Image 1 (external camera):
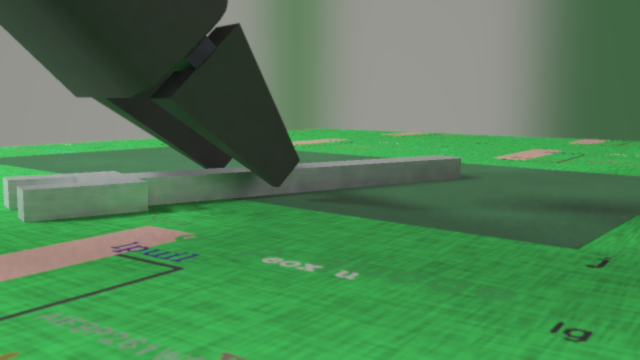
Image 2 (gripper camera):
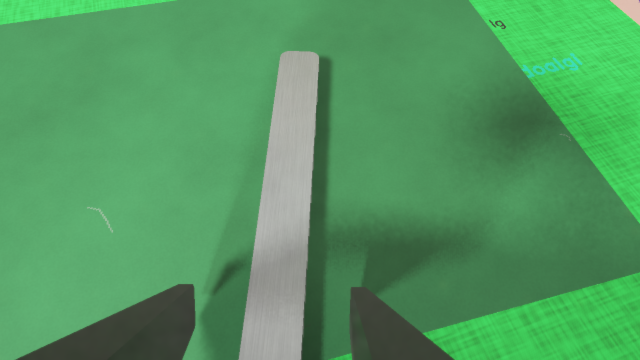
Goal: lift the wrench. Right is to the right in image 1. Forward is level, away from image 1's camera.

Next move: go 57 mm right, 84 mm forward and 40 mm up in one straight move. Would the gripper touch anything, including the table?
No
